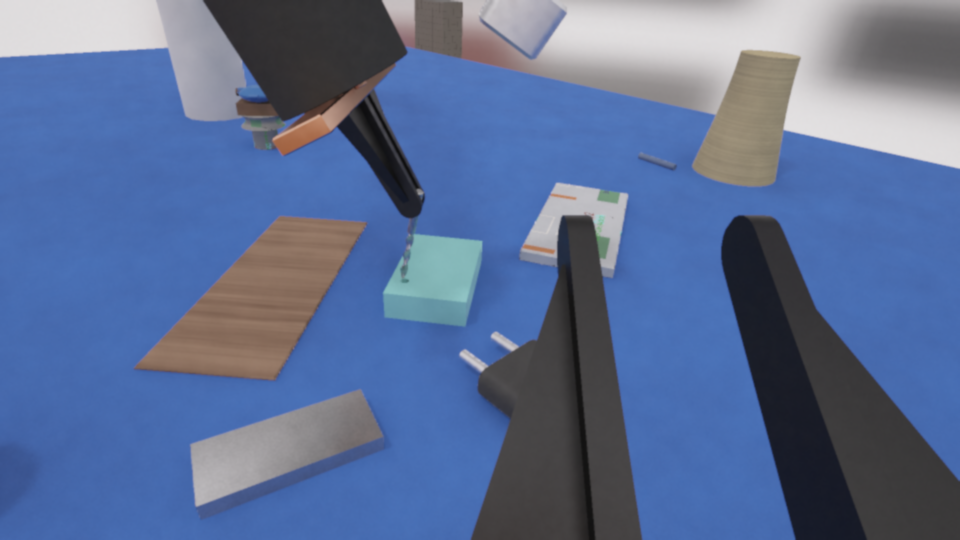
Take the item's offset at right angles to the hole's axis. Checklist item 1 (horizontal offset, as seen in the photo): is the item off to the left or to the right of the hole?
Left
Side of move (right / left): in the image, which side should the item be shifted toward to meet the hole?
Right
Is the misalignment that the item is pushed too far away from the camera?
Yes
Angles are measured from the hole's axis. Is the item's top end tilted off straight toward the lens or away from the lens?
Toward the lens, 13 degrees.
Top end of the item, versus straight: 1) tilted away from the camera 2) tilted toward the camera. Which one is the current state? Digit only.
2
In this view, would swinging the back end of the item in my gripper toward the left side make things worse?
No
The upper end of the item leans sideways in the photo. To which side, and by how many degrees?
Right, 9°
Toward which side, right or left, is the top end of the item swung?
right
